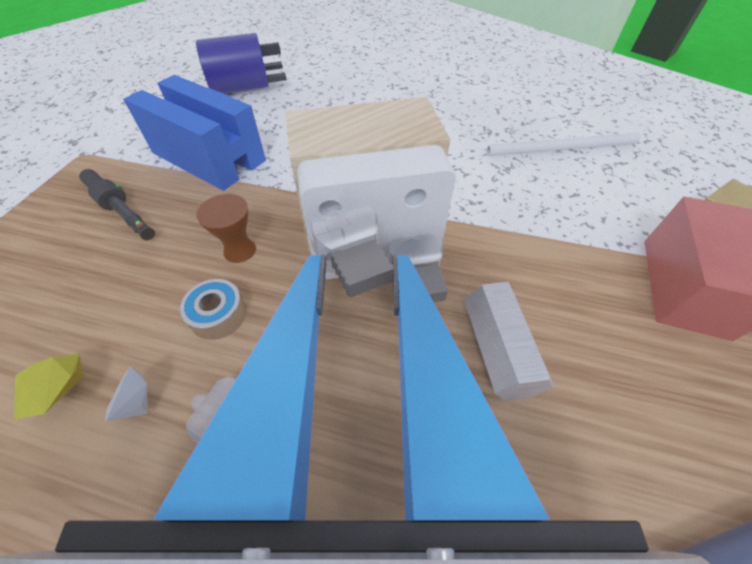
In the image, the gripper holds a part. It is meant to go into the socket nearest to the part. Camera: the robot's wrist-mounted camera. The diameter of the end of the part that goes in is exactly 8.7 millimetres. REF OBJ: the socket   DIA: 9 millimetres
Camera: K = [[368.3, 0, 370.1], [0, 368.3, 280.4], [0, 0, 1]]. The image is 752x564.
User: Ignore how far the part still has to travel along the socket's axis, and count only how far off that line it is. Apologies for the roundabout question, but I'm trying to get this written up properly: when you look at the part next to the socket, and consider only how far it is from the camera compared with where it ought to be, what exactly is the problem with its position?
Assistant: It's too close to the camera

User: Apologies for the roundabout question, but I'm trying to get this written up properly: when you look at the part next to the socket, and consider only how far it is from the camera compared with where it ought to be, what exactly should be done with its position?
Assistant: Move it farther from the camera

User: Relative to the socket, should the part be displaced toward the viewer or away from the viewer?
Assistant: Away from the viewer

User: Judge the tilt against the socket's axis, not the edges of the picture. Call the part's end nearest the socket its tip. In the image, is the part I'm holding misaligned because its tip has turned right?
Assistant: No

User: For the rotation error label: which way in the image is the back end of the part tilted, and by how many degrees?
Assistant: Right, 14°
